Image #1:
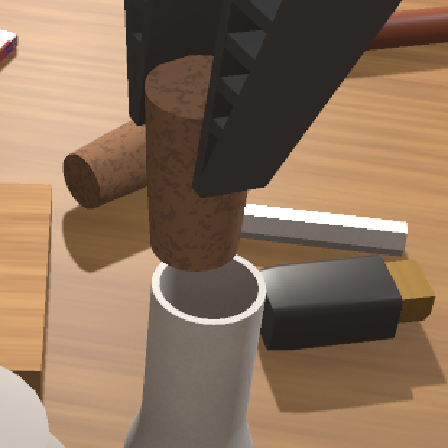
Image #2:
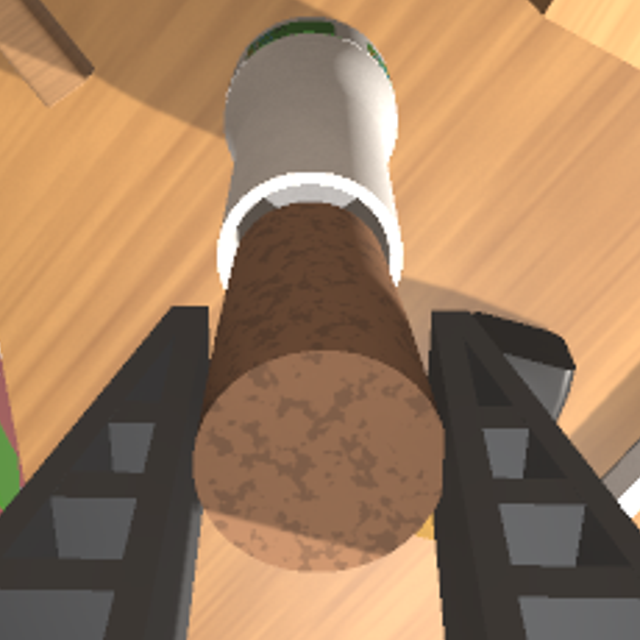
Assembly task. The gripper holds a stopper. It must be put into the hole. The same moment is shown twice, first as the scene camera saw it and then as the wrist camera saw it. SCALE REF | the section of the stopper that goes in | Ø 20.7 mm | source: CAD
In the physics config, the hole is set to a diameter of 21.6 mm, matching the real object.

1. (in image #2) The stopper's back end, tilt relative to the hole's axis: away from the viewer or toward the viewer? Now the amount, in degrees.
2° toward

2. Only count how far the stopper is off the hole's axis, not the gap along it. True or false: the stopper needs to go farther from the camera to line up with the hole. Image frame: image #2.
True
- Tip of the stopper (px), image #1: [194, 243]
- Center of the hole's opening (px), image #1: [208, 285]
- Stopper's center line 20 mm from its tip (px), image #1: [198, 163]
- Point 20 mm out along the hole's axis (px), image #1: [217, 212]
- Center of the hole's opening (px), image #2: [310, 258]
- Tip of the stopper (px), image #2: [308, 272]
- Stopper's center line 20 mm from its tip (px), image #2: [314, 358]
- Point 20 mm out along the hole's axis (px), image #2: [309, 336]
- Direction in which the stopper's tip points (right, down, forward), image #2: [-0.04, -0.26, 0.96]
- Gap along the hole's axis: 13.8 mm
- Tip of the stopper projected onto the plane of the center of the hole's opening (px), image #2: [309, 224]
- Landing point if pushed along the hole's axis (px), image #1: [189, 292]

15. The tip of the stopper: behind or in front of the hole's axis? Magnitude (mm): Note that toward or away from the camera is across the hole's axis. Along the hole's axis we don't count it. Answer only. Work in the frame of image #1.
3.0 mm in front

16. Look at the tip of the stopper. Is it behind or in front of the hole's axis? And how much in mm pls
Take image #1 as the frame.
3.0 mm in front

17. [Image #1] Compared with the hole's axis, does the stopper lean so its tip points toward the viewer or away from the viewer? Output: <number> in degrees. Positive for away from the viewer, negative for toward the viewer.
0
